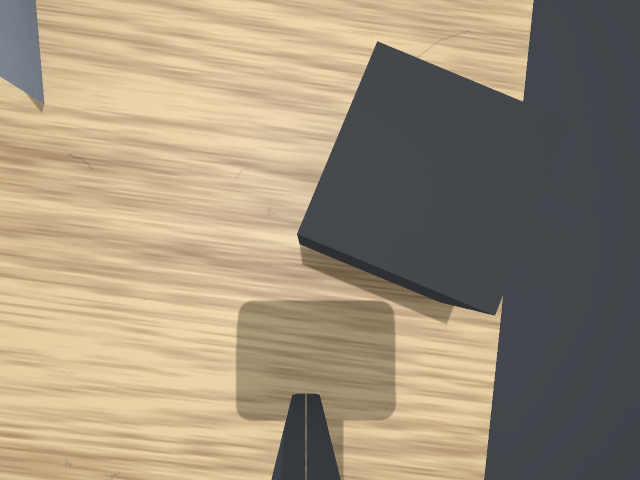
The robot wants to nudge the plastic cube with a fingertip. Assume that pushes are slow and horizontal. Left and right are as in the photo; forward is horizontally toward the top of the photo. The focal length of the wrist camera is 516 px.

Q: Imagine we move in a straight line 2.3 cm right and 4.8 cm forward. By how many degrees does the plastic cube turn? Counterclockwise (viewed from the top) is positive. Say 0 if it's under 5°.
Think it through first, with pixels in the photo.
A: The push goes from (305, 401) to (389, 223).
In the photo, it goes mostly up.
The center of mass is at (413, 192). Projected to the push's height, it's at (403, 199).
The push's line passes through the center of mass.
Pushing up, through the center of mass, slides it with almost no turn.
Answer: 0
